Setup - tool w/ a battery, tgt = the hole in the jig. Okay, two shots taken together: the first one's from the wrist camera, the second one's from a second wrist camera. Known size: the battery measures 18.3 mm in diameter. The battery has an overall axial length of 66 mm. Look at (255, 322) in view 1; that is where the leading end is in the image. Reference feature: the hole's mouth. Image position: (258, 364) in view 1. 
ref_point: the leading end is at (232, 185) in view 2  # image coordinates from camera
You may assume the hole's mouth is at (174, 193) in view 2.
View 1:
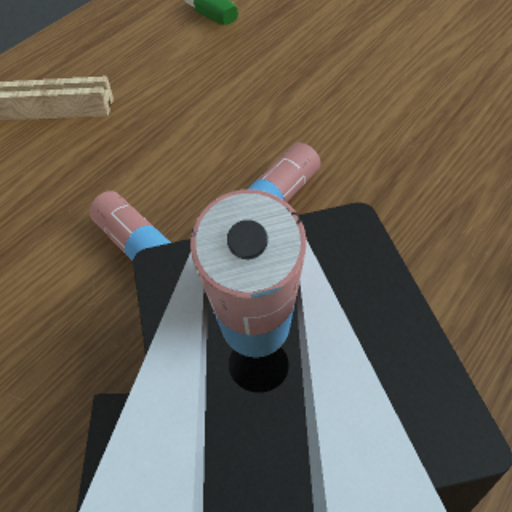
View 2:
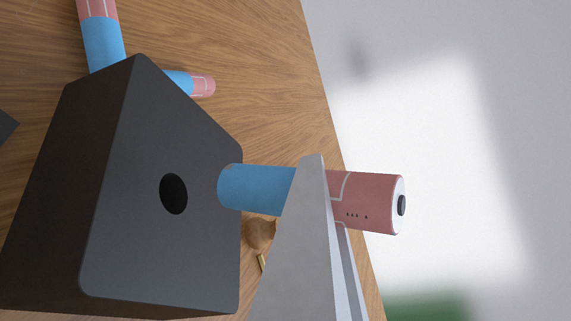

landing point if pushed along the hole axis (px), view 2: (171, 200)
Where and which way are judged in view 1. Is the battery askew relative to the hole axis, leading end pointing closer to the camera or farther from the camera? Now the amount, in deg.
farther, 20°
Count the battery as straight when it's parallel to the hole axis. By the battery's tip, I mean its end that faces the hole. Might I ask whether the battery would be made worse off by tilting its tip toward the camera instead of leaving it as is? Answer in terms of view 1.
No
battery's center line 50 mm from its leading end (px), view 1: (250, 268)
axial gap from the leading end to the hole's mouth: 30.0 mm
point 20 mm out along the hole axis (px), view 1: (256, 330)
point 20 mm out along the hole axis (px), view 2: (212, 184)
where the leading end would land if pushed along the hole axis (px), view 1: (258, 374)
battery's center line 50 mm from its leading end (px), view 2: (351, 199)
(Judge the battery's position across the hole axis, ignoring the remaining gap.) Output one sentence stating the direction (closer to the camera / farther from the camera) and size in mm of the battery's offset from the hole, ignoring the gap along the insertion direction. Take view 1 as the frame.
The battery is 3.5 mm closer to the camera.
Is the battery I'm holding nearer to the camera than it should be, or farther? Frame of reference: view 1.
It's nearer than it should be.
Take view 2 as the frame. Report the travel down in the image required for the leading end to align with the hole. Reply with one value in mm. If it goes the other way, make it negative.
-2.5
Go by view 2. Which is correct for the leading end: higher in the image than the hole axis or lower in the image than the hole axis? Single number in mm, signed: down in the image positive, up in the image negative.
2.5
